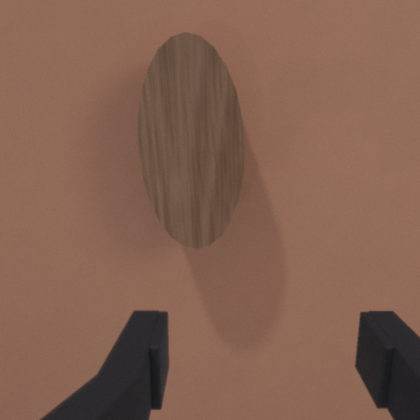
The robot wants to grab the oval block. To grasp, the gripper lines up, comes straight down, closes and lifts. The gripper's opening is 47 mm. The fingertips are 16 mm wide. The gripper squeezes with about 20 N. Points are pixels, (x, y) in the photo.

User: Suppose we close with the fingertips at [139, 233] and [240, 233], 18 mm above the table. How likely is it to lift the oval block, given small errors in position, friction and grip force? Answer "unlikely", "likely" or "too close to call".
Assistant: too close to call
